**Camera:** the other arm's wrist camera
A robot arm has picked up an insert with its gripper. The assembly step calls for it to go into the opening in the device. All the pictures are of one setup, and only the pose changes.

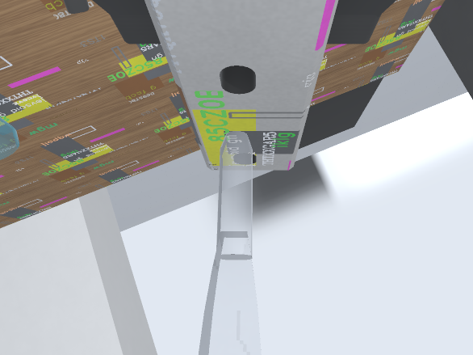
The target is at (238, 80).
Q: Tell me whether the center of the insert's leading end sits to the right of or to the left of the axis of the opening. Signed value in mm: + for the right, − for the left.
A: 0.0
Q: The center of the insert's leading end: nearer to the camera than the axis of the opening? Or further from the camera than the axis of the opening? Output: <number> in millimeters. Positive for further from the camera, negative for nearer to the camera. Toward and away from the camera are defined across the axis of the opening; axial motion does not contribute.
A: 0.0
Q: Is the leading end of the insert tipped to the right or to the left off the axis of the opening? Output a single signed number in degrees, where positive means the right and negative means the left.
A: 0
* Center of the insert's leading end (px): (237, 138)
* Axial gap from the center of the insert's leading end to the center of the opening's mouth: 9.6 mm

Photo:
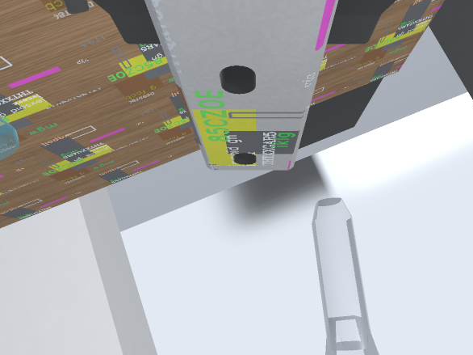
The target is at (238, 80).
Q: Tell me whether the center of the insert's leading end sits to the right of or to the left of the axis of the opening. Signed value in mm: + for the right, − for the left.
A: +12.4
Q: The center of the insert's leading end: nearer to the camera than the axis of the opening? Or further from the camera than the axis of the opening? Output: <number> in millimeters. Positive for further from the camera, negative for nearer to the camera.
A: -2.6
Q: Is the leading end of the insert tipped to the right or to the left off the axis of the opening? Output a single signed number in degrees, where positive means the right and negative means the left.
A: -5
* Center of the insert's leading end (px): (328, 202)
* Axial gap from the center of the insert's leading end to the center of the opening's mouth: 20.0 mm
